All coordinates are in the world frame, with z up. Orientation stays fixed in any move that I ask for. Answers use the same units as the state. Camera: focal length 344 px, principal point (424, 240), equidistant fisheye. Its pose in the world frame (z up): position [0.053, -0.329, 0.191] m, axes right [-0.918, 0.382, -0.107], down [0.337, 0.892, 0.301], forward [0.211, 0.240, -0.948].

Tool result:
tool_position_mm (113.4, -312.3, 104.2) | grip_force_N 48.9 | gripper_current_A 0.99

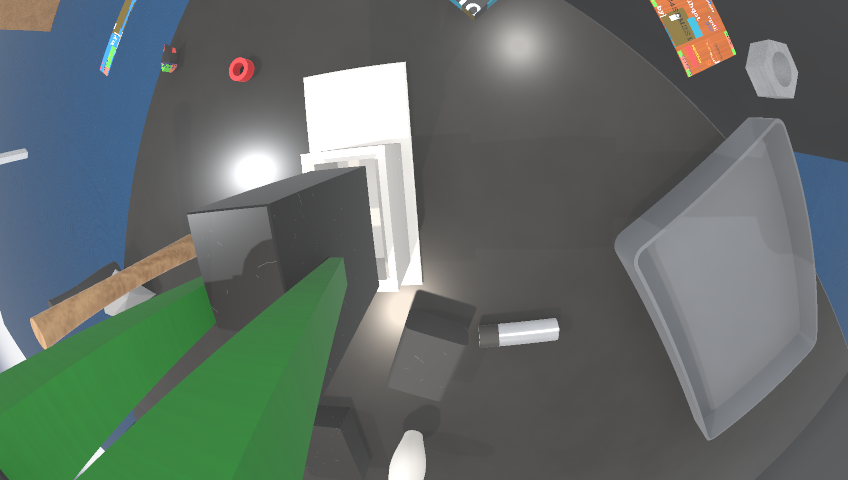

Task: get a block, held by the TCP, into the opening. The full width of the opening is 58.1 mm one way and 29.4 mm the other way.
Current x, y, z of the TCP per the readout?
(113.4, -312.3, 104.2)

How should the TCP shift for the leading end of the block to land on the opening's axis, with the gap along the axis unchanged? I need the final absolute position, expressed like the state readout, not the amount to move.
(114.7, -312.7, 104.2)

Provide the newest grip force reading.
48.9 N
